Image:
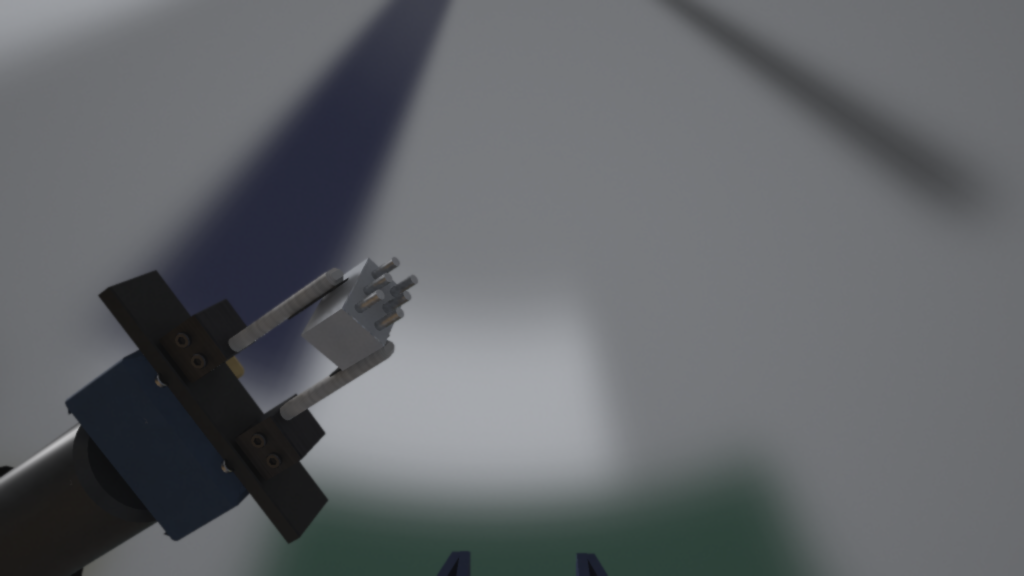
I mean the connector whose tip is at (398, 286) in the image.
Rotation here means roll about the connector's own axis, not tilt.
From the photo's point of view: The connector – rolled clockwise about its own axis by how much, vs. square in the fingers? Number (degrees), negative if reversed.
-19
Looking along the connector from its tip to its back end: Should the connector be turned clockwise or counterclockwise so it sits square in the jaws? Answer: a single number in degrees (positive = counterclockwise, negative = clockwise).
-19
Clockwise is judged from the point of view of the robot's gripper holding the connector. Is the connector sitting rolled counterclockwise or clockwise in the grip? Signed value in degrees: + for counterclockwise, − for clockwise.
-19
